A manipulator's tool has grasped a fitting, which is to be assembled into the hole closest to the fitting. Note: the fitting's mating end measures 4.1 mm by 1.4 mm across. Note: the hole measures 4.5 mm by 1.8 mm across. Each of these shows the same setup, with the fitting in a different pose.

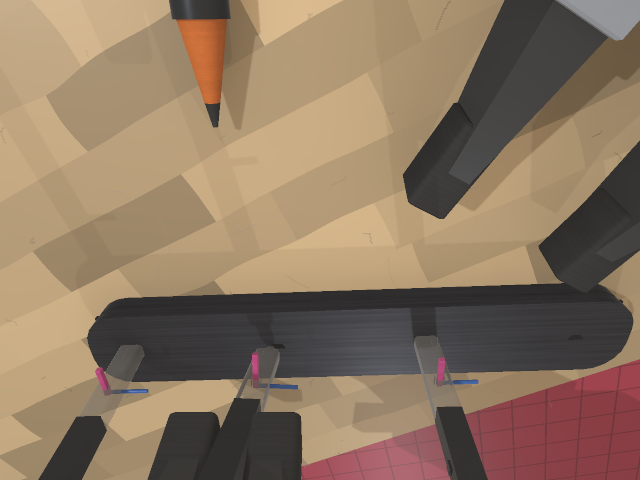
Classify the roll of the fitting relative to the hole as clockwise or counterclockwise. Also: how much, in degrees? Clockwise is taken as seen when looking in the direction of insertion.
3 degrees clockwise
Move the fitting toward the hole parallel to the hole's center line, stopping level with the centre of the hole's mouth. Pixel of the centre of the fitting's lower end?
(271, 346)
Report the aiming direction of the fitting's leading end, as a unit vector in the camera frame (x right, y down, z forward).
[0.06, -0.21, 0.98]
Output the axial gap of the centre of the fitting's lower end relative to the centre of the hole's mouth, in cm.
0.03

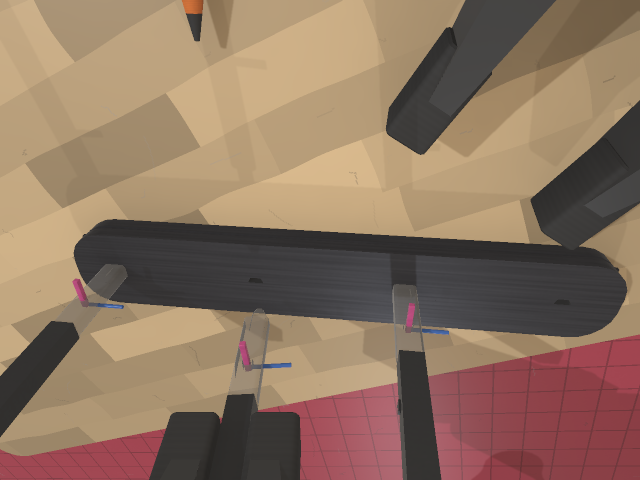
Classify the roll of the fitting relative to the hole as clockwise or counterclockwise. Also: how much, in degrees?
5 degrees counterclockwise
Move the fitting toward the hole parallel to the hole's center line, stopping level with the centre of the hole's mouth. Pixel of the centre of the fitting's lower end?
(266, 289)
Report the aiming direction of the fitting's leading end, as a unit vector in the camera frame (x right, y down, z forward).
[0.00, -0.54, 0.84]
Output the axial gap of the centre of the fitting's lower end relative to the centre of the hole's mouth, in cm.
0.88
